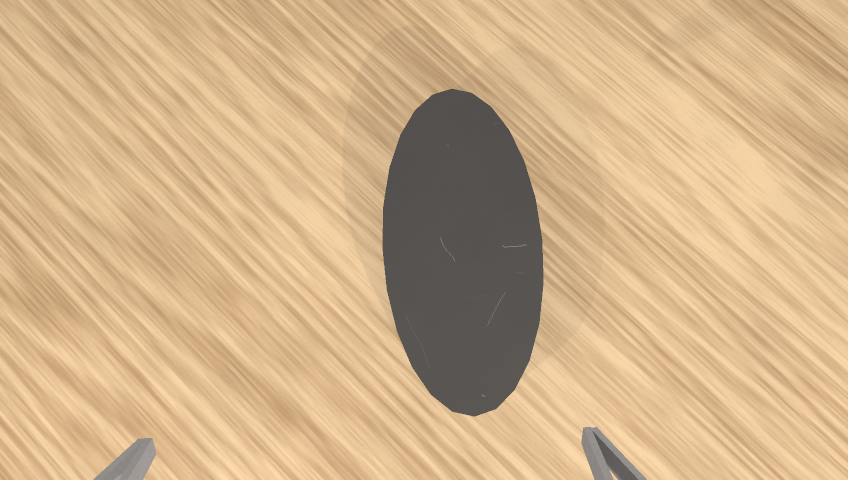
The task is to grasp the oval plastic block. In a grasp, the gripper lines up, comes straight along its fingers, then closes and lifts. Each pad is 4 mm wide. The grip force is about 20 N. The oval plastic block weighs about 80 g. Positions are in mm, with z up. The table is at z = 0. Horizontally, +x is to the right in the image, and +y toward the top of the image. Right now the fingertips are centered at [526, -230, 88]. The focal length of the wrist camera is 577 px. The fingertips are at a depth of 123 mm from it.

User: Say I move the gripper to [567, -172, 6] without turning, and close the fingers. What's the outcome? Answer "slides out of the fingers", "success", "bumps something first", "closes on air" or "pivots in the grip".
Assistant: success
